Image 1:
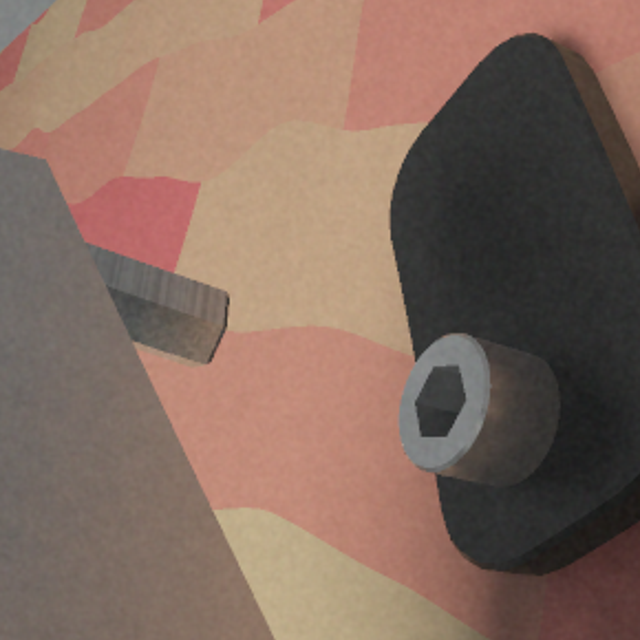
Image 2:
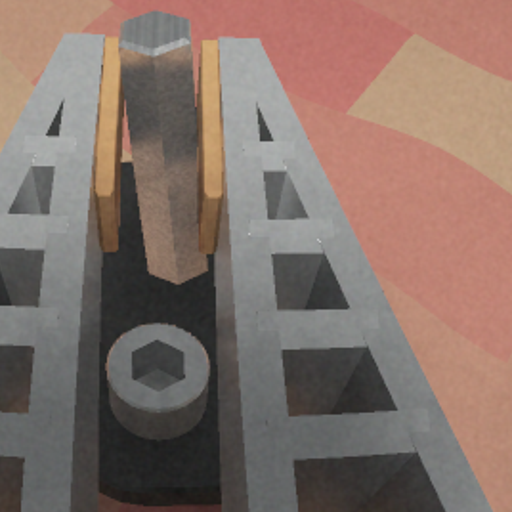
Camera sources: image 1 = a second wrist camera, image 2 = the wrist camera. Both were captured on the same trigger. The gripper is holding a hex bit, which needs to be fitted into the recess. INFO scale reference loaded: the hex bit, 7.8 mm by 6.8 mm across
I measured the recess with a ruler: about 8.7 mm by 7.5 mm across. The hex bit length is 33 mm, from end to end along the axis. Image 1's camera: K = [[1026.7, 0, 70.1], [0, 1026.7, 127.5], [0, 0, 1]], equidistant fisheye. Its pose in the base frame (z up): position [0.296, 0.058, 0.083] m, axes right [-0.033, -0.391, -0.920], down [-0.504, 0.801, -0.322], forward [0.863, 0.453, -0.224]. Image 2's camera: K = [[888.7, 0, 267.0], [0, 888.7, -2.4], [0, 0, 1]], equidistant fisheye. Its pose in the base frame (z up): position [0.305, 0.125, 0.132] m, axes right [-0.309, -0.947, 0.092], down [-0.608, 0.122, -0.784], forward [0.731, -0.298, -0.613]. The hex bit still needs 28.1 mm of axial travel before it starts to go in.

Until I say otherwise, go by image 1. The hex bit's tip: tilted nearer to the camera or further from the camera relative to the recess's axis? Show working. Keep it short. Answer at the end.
Tip at (214, 331)
10 mm back along its center line: (109, 295)
If it were straight, that would be at (112, 301)
The difference has a component of 5.4 px further from the camera
At about 3.59 px/mm, that's 5.4 / 3.59 = 1.5 mm
Its back end leans asin(1.5 / 10) = 9° that way, so its tip points nearer to the camera
Answer: nearer
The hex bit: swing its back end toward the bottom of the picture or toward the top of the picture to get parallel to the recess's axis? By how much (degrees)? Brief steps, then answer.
Tip at (214, 331)
10 mm back along its center line: (109, 295)
If it were straight, that would be at (112, 301)
The difference has a component of 4.5 px toward the top of the picture
At about 11.57 px/mm, that's 4.5 / 11.57 = 0.4 mm
Its back end leans asin(0.4 / 10) = 2° that way, so its tip points toward the bottom of the picture
Answer: down, 2 degrees
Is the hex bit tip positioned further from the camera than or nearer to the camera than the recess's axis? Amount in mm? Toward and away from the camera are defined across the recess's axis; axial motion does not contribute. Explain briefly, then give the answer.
Image 1: tip at (214, 331), recess at (439, 401)
Image 2: tip at (178, 262), recess at (157, 365)
Let g be the gap along the axis, d the offset away from image 1's camera, and s the offset downward in image 1
s ≈ -0.7 mm
In image 1 it looks 20.8 mm out along the axis: 0.8 g + 0.6 d = 20.8
In image 2 it looks 2.5 mm across the axis (right is positive): -0.77 d - 0.64 s = 2.5
Solving: g = 28.0 mm, d = -2.7 mm
Answer: nearer, 2.7 mm
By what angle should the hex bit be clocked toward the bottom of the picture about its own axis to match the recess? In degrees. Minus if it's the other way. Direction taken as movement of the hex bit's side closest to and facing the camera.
-1
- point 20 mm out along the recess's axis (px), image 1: (276, 357)
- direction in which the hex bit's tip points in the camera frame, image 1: [0.94, 0.34, 0.07]
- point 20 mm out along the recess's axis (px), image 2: (157, 290)
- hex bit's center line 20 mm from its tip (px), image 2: (164, 131)
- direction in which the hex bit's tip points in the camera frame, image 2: [0.01, 0.86, 0.52]
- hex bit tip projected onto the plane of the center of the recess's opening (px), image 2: (175, 372)
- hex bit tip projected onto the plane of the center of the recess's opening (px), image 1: (456, 398)
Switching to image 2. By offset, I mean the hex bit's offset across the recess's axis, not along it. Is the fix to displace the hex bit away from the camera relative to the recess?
Yes
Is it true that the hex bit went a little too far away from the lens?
No
